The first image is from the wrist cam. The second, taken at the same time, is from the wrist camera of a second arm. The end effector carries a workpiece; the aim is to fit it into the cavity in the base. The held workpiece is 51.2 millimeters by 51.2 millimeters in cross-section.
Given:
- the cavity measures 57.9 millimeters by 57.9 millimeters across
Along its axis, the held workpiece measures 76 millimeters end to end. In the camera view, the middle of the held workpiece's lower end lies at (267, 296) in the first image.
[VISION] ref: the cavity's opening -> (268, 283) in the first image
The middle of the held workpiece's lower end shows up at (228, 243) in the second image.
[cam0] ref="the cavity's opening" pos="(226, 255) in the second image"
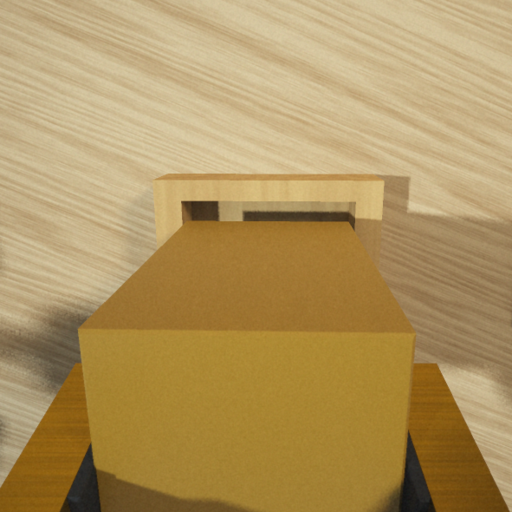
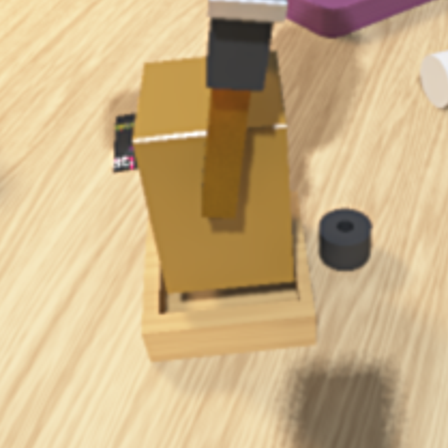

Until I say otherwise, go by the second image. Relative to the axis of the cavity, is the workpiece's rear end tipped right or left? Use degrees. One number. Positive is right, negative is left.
0.2

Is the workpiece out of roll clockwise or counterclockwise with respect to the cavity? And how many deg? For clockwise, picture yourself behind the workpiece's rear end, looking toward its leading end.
0.0 deg

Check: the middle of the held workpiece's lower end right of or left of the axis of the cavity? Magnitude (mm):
Right, 1.7 mm

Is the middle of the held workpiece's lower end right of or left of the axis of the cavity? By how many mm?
Right, 1.7 mm

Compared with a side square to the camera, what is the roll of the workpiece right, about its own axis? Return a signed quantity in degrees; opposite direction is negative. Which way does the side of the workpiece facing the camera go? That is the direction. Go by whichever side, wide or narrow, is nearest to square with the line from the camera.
-3.8

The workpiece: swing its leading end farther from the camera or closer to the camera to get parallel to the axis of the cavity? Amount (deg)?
Farther, 0.1 deg

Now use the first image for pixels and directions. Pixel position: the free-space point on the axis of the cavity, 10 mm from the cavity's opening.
(266, 294)

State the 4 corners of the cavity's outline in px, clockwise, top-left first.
(181, 200), (355, 201), (348, 360), (189, 357)

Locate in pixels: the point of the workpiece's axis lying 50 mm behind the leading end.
(257, 383)

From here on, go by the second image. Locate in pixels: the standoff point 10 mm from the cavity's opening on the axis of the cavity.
(223, 239)

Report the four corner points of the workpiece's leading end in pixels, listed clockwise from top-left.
(171, 210), (282, 199), (292, 281), (169, 293)

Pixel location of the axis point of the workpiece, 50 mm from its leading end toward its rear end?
(216, 149)

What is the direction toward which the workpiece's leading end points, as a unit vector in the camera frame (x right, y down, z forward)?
[-0.03, 0.62, 0.78]

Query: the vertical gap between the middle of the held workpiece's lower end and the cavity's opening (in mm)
7.1 mm

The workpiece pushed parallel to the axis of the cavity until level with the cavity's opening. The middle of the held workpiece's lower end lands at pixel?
(230, 255)

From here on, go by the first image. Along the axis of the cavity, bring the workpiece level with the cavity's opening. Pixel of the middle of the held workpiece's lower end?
(268, 288)

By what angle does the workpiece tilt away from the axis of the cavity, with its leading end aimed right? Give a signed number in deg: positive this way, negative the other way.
-0.1

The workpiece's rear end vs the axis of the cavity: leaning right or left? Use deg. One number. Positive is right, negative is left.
0.1

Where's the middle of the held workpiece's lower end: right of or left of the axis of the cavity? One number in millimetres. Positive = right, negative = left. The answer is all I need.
0.3

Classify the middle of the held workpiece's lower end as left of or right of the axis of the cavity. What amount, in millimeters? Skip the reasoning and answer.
Right, 0.3 mm
